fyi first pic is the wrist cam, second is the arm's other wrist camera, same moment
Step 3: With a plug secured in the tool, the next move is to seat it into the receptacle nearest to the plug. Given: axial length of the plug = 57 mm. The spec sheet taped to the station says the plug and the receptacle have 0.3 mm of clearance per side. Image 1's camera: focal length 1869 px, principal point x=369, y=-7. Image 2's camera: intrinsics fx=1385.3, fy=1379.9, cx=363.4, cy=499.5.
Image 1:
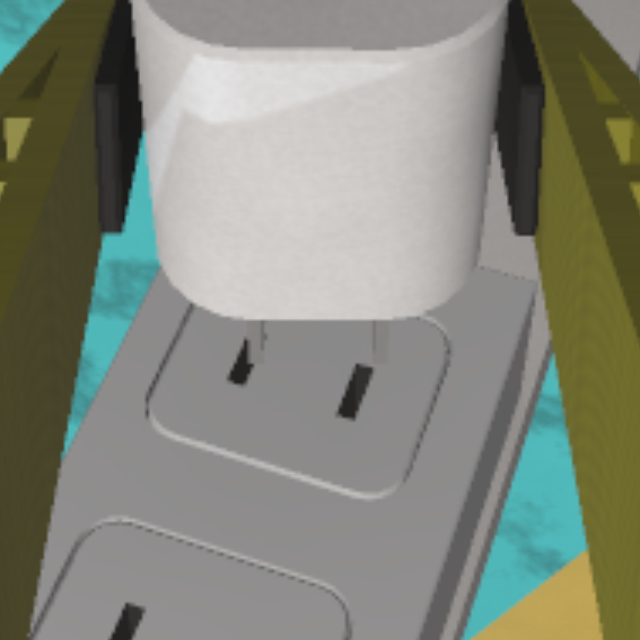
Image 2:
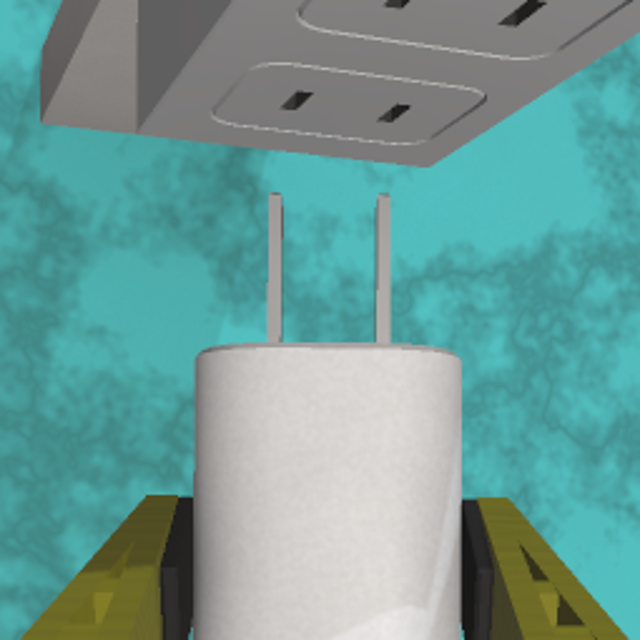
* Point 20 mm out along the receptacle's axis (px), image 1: x=300, y=271
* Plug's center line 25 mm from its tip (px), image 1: x=319, y=196

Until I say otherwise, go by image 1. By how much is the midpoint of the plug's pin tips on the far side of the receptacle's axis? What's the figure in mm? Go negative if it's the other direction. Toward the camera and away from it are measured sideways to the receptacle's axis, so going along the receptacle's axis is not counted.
-3.2
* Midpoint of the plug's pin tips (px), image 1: x=318, y=340

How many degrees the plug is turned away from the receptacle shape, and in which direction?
19.5° counterclockwise

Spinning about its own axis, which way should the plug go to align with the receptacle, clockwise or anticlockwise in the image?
It should go clockwise.
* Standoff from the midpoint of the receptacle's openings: 12.1 mm
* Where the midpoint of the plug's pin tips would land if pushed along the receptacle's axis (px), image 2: x=330, y=98
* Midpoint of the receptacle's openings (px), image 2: x=345, y=107
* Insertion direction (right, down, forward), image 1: [-0.02, 0.68, 0.73]
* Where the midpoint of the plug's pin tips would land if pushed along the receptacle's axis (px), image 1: x=318, y=400
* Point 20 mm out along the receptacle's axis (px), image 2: x=344, y=269
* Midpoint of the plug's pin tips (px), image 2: x=329, y=198
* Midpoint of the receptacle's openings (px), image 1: x=300, y=374
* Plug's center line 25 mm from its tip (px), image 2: x=328, y=407

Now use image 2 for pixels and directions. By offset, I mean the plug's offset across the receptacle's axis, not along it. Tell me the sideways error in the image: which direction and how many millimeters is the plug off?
Left, 1.9 mm

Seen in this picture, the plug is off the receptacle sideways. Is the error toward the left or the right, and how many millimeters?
Toward the left, 1.9 mm
